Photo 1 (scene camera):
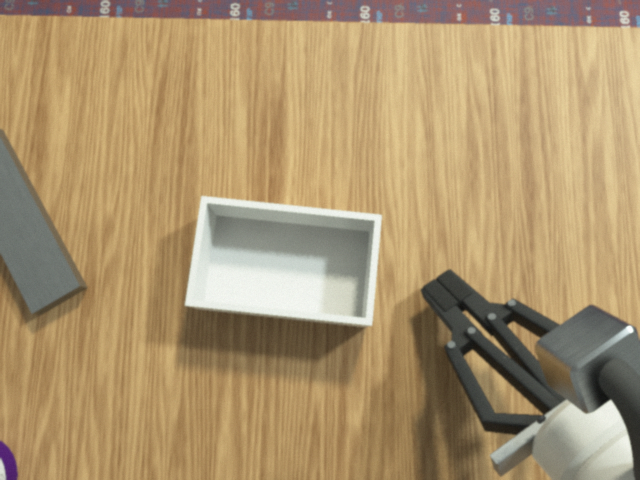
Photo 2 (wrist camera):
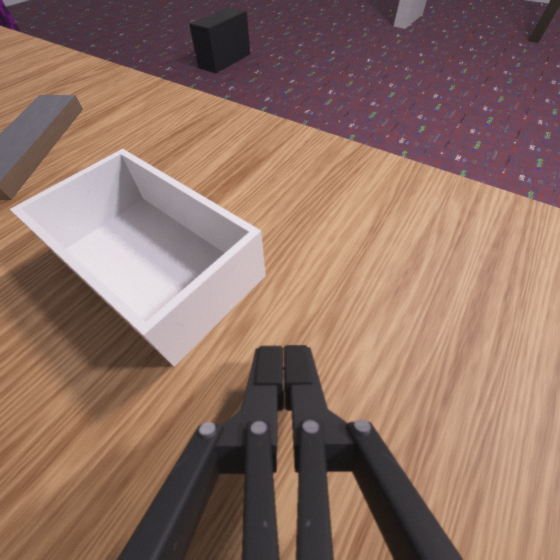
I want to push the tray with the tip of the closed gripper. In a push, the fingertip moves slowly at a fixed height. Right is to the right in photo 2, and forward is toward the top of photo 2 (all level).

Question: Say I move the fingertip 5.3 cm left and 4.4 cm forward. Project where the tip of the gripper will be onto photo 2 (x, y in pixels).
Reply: (184, 280)

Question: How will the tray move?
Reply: It slides along with almost no turn.

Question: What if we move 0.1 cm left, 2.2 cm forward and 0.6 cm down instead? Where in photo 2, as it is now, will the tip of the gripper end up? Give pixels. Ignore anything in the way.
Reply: (281, 320)

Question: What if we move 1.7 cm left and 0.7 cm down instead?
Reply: (246, 363)
